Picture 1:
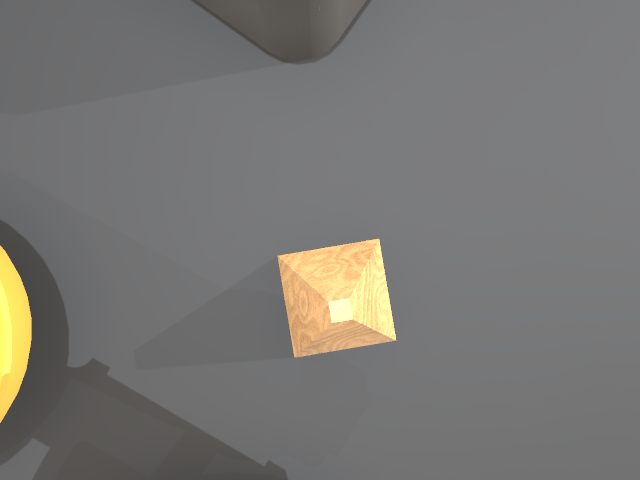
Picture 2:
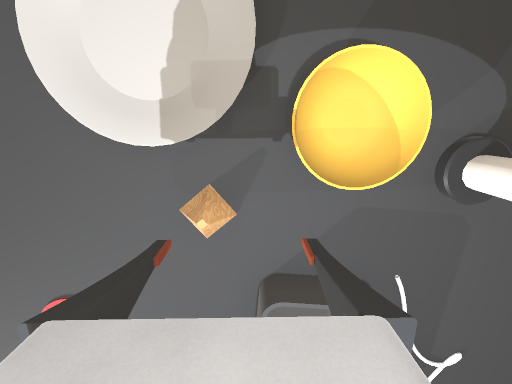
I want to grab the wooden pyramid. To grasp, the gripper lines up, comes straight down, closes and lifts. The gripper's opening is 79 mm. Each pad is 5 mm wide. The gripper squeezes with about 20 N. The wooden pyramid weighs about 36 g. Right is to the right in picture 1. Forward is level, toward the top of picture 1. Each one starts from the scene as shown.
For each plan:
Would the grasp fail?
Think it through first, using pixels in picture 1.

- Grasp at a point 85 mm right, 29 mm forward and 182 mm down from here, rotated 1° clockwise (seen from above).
Open fingertips: (299, 237) and (428, 314)
Their height above the table: 14 mm
Way in: clear.
The fingers overlap it by 17 mm from their tips.
They meet a corner or a slope.
That's too steep for friction to hold.
Answer: Yes.

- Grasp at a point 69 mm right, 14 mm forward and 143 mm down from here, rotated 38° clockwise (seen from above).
Open fingertips: (304, 232) and (372, 400)
Their height above the table: 54 mm
Way in: clear.
Between the pads: nothing. They close 9 mm short of it.
Answer: Yes.
